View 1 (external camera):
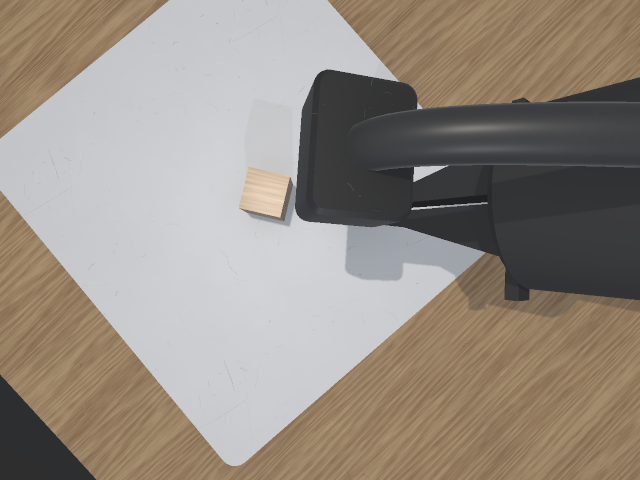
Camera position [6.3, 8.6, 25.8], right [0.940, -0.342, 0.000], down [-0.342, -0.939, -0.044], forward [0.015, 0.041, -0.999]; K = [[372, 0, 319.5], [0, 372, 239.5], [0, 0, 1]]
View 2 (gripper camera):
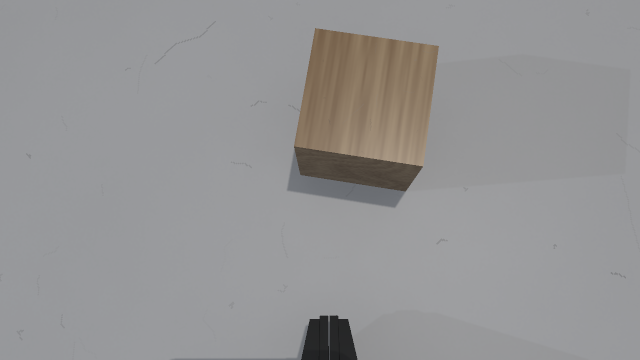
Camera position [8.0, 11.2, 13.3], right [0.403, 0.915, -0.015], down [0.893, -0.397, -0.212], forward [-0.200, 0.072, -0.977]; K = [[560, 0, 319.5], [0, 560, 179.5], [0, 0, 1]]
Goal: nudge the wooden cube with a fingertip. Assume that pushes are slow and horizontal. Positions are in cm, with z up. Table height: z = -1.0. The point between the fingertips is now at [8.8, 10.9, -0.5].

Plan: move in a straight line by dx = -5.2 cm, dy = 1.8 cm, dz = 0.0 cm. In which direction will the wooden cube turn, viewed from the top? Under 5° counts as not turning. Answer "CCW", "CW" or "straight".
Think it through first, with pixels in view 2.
The push goes from [329, 337] to [312, 115].
In view 2, it goes mostly up.
The center of mass is at [363, 115]. Projected to the push's height, it's at [361, 126].
The push's line passes left of the center of mass.
Pushing up, left of the center of mass, turns it clockwise.
Answer: CW
